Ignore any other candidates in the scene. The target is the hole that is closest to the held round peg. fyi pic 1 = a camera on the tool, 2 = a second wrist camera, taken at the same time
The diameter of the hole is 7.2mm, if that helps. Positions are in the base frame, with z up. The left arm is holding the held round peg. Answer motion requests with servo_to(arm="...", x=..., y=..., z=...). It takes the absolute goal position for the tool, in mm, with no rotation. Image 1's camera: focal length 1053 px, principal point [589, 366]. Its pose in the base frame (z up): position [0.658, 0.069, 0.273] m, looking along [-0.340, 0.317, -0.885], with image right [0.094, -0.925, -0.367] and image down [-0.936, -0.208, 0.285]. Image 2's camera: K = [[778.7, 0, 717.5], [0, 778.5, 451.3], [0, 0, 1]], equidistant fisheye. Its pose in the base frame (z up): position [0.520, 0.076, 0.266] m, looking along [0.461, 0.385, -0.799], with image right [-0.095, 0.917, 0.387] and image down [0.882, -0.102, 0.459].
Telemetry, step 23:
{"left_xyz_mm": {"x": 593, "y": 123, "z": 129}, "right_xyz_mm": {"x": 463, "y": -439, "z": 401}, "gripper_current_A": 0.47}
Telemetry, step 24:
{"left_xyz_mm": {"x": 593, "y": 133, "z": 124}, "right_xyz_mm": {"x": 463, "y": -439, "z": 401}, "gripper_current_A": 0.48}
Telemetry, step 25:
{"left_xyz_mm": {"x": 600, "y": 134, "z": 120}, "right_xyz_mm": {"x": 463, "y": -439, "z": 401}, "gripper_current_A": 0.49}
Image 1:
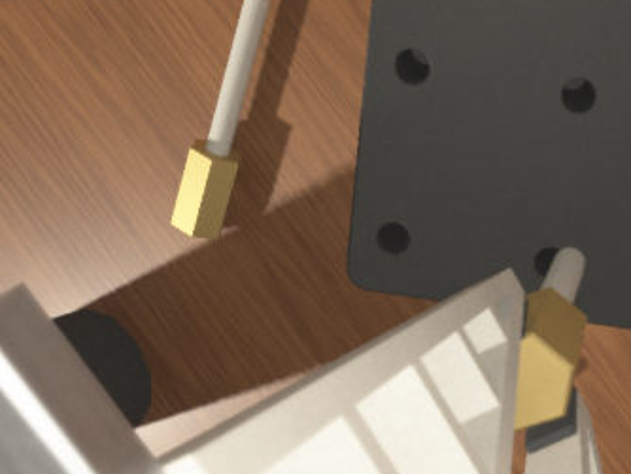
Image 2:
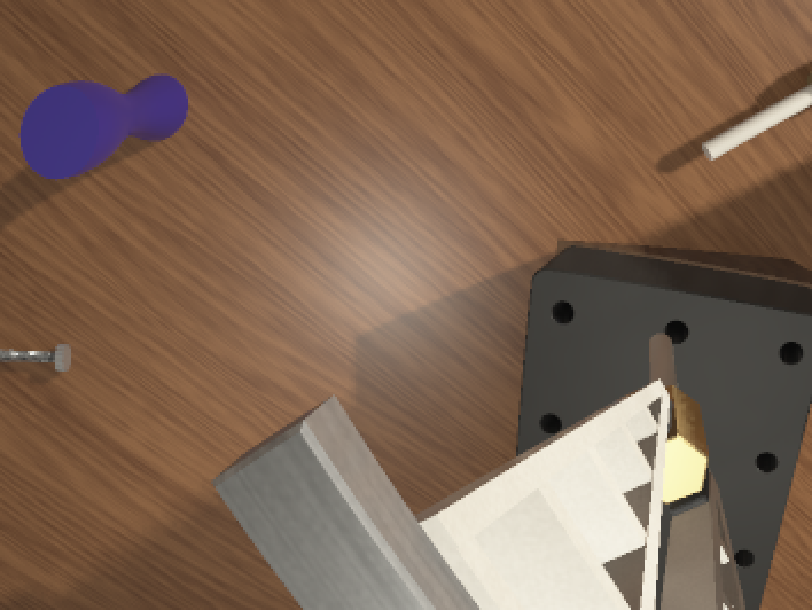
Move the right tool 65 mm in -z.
servo_to(arm="right", x=463, y=-439, z=336)
